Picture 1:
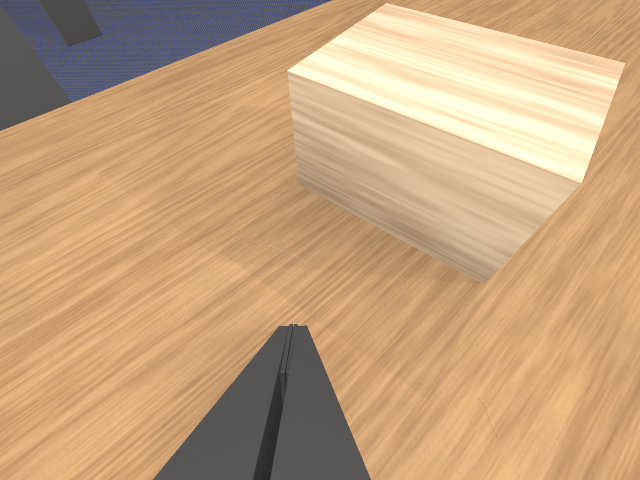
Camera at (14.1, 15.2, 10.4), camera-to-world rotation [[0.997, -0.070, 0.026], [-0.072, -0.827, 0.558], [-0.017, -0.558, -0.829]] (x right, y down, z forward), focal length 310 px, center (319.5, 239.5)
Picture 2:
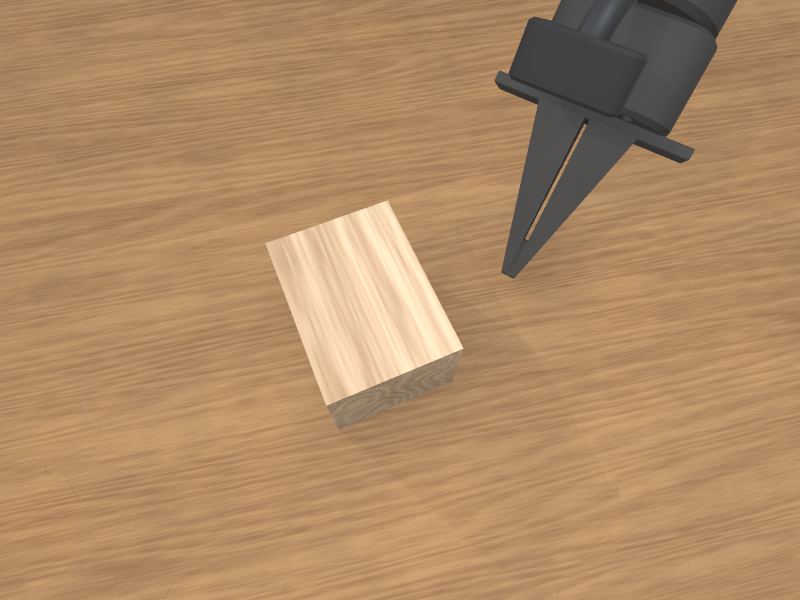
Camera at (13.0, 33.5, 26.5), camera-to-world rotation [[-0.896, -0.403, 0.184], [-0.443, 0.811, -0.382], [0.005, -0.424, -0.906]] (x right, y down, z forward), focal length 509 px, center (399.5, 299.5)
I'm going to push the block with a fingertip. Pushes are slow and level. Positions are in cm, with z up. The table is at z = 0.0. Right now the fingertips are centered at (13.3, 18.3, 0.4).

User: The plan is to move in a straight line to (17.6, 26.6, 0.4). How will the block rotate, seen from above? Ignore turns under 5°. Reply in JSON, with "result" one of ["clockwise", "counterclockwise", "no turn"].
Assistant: {"result": "clockwise"}
